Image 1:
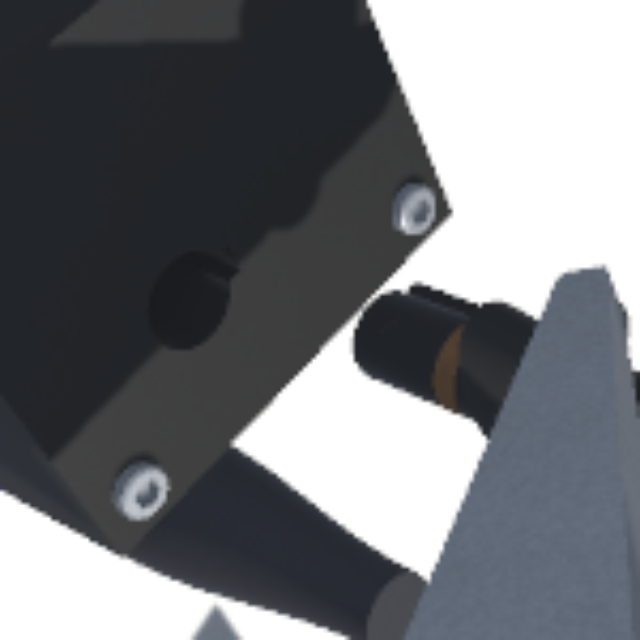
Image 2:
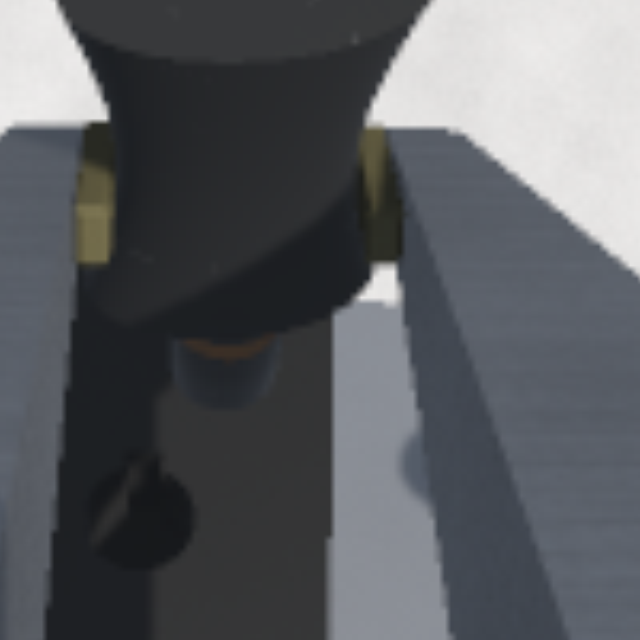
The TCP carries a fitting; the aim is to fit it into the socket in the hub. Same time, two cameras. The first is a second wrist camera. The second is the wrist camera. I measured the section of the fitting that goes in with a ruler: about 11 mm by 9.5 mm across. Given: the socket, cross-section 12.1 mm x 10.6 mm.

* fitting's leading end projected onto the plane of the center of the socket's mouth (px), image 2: [219, 430]
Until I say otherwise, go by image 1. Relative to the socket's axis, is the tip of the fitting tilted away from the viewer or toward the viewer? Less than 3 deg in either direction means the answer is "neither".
neither
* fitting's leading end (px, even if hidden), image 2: [223, 363]
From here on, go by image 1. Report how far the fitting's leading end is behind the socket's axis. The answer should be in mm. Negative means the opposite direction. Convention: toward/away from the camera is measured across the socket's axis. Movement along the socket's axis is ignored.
11
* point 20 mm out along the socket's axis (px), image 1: [326, 358]
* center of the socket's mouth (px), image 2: [139, 517]
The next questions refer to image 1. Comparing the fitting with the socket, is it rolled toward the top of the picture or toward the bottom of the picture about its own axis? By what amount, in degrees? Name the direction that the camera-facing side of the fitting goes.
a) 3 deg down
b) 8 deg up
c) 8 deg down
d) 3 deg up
c
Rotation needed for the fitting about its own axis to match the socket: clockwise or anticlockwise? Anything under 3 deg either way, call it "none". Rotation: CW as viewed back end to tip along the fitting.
clockwise
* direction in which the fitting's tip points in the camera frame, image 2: [-0.01, 0.46, 0.89]
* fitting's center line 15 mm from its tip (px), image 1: [493, 376]
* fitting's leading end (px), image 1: [383, 333]
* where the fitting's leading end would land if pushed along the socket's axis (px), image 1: [275, 291]
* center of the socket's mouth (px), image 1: [190, 301]
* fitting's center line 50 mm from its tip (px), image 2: [245, 35]
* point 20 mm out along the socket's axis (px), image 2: [135, 442]
